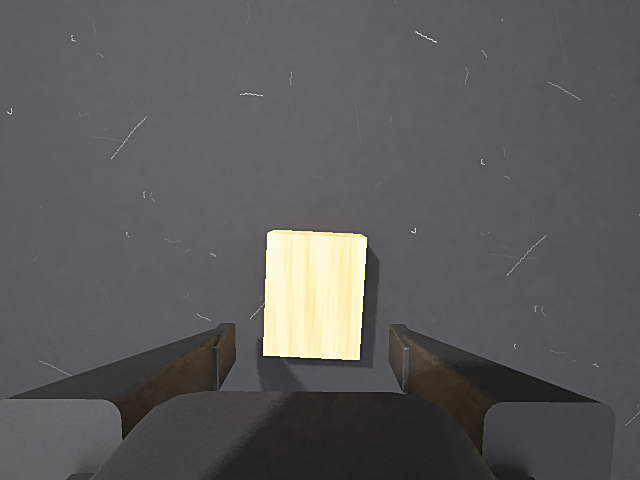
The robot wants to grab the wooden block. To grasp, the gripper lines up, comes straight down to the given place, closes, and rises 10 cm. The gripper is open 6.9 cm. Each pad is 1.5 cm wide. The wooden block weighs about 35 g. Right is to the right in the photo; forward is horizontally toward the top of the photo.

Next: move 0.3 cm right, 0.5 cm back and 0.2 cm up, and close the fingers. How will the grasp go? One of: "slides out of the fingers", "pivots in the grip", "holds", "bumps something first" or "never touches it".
never touches it

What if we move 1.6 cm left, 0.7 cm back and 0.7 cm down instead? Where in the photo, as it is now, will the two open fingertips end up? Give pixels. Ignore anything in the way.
(206, 350) and (351, 351)

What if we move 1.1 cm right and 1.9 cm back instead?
(260, 383) and (411, 384)

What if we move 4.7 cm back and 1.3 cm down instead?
(244, 423) and (381, 424)

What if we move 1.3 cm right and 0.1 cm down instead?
(264, 341) and (416, 342)

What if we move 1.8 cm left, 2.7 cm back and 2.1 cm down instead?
(213, 376) and (345, 377)

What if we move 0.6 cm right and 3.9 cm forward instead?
(248, 255) and (404, 256)
